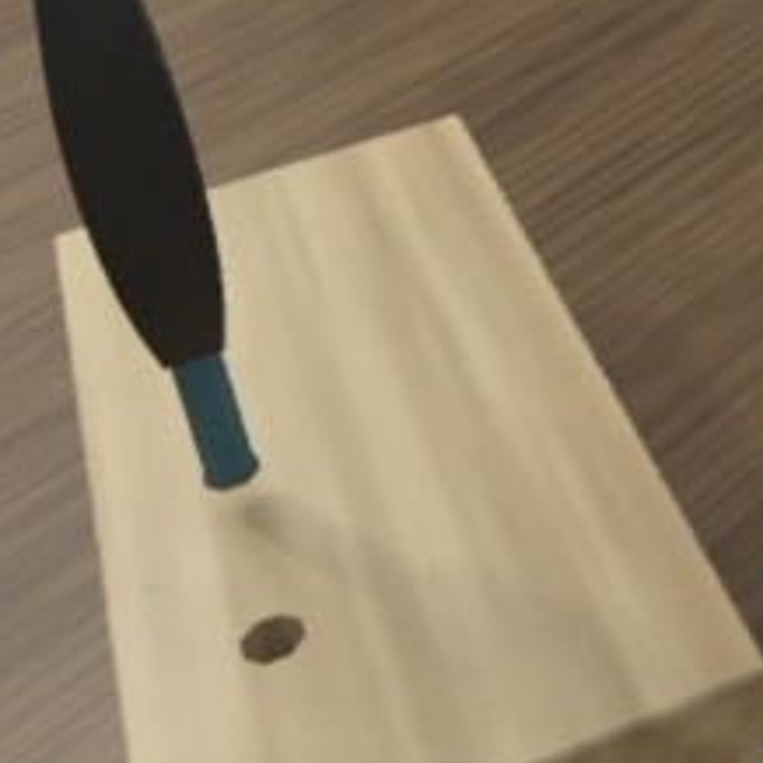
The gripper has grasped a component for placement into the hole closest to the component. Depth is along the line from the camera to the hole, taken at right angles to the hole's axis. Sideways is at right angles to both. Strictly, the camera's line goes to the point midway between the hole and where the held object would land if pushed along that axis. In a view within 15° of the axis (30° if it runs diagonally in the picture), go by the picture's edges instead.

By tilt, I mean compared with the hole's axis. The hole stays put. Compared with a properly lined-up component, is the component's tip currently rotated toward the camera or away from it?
The tip is rotated 1.8° toward the camera.
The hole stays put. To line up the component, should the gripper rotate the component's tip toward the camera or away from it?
Rotate the tip 1.8° away from the camera.
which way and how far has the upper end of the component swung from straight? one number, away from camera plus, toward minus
+1.8°
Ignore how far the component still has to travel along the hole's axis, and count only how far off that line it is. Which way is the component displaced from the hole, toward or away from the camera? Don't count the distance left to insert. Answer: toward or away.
toward
